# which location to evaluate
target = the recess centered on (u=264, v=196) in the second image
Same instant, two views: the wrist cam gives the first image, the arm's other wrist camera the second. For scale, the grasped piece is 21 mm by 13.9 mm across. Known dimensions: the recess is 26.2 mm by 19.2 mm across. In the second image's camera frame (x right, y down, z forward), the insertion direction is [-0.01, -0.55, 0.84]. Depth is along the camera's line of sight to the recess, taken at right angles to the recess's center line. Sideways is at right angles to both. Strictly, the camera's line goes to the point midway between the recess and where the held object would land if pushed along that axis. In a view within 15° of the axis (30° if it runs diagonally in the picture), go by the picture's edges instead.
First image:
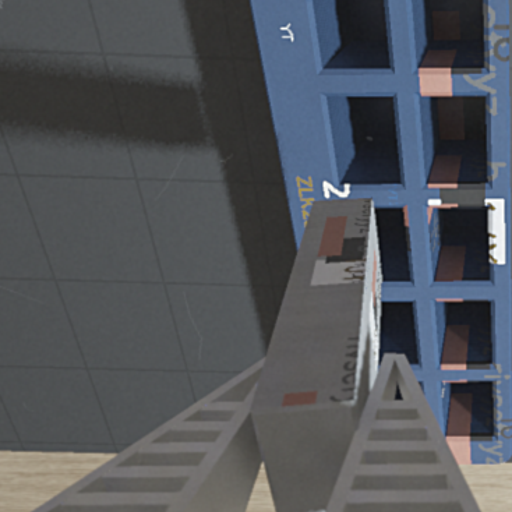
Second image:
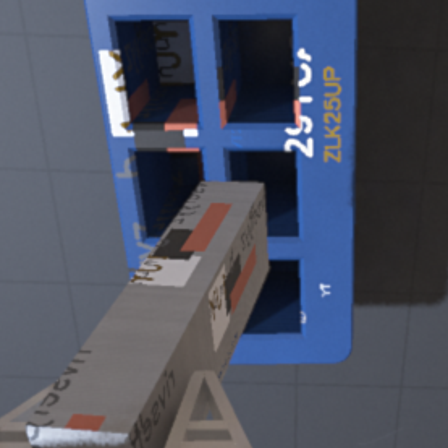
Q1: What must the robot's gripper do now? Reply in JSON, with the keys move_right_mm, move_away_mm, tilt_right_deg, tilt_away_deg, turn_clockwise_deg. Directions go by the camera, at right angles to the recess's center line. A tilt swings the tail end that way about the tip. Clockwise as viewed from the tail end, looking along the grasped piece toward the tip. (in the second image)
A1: {"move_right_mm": 5.3, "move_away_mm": 9.2, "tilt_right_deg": 7, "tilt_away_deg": -4, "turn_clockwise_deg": 0}

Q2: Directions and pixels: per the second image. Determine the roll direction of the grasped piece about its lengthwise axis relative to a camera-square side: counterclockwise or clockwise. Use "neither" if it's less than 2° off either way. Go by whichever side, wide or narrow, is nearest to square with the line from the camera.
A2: counterclockwise
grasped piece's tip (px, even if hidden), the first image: (348, 239)
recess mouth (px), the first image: (364, 143)
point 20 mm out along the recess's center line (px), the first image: (351, 165)
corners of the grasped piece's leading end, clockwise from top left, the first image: (316, 202), (370, 199), (379, 273), (328, 277)
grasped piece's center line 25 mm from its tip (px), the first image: (342, 282)
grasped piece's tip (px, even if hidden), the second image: (237, 224)
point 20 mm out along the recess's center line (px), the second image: (259, 223)
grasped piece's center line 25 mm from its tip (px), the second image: (209, 276)
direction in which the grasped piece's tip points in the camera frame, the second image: [0.13, -0.57, 0.81]
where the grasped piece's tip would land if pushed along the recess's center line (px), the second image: (253, 161)
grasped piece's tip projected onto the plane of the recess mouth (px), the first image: (377, 176)

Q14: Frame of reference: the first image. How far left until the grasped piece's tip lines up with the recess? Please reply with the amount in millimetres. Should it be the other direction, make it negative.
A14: 7.7

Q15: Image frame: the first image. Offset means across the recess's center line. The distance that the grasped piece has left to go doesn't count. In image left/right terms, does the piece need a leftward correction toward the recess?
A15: Yes
